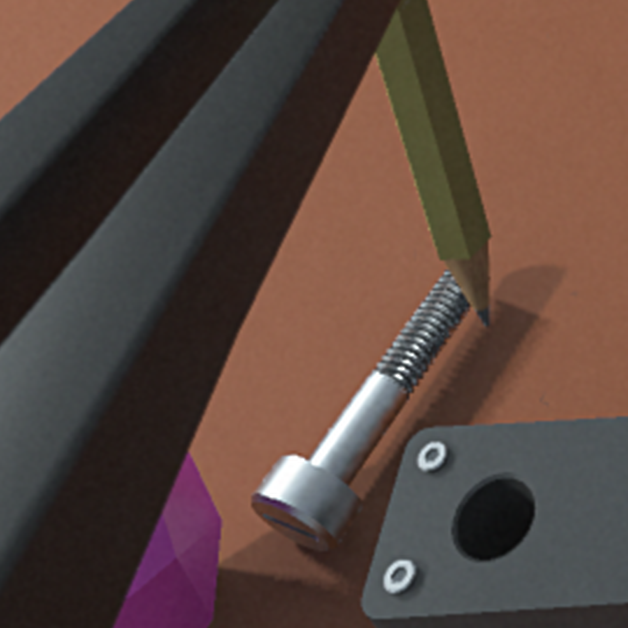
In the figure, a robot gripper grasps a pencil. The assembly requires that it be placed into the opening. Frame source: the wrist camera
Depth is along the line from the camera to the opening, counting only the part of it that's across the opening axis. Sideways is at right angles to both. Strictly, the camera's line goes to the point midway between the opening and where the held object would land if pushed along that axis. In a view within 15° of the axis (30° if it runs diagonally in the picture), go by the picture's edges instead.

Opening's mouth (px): (495, 516)
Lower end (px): (487, 324)
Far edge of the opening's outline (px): (482, 484)
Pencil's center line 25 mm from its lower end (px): (456, 219)
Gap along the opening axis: 28 mm
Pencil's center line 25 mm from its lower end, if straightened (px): (451, 235)
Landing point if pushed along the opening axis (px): (521, 408)
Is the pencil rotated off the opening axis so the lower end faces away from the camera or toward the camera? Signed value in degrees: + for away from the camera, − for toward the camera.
-5
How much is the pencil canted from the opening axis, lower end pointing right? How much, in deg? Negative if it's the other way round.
-4
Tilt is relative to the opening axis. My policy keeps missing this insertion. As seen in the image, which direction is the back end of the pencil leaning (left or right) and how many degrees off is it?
Right, 4 degrees
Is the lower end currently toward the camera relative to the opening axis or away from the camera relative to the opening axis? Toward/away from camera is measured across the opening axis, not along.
Away
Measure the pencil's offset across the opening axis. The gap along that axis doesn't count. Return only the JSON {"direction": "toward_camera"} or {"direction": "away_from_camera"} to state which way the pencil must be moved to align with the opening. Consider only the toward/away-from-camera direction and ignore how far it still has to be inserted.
{"direction": "toward_camera"}
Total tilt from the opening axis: 6 degrees
